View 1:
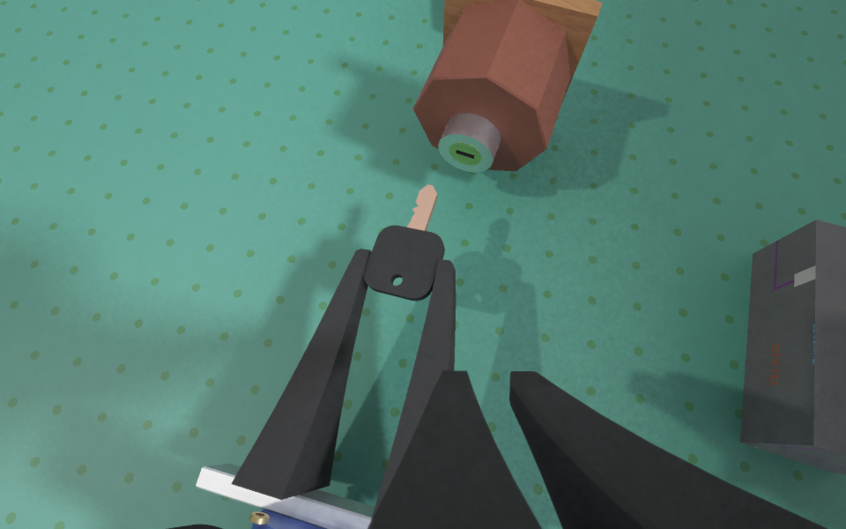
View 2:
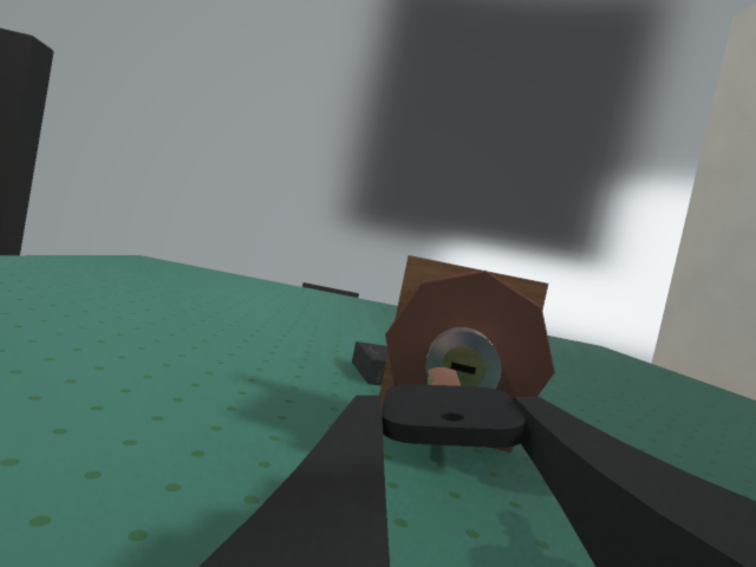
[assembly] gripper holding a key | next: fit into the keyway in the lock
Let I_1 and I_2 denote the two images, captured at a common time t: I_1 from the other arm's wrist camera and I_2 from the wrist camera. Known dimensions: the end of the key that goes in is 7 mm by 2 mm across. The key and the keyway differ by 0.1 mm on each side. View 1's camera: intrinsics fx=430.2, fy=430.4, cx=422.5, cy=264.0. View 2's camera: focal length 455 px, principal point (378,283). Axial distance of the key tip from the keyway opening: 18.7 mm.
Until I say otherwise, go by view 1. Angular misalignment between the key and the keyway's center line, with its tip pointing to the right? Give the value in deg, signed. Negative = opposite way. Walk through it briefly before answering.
Tip at (430,186)
30 mm back along its center line: (405,260)
If it were straight, that would be at (400,258)
The difference has a component of 5.5 px to the right
At about 2.92 px/mm, that's 5.5 / 2.92 = 1.9 mm
Its rear end leans asin(1.9 / 30) = 4° that way, so its tip points to the left
So: -4
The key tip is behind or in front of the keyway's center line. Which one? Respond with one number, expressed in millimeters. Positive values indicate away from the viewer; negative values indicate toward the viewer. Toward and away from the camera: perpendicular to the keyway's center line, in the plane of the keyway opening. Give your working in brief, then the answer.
Tip at (430,186), keyway at (465,154)
Gap along the axis ≈ 18.7 mm
Pushed straight in, it lands at (448,146)
Its miss has a component of 0.5 px toward the viewer
Scale that way ≈ 1.55 px/mm
Offset = 0.5 / 1.55 = 0.3 mm
So: -0.3
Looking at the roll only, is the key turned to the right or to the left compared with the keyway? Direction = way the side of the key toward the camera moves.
left
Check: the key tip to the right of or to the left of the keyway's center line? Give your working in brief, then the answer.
Tip at (430,186), keyway at (465,154)
Gap along the axis ≈ 18.7 mm
Pushed straight in, it lands at (448,146)
Its miss has a component of 18.7 px to the left
Scale that way ≈ 2.63 px/mm
Offset = 18.7 / 2.63 = 7.1 mm
So: left
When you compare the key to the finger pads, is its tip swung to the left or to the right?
right
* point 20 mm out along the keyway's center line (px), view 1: (447,197)
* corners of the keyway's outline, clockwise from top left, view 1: (456,149), (474,155), (473,158), (456,153)
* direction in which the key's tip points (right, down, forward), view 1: [0.30, -0.90, 0.32]
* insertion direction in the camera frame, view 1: [0.36, -0.87, 0.33]
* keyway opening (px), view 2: (463,368)
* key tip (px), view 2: (440,371)
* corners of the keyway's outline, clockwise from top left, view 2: (451,361), (476,367), (474,374), (450,369)
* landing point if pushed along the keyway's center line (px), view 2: (440,357)
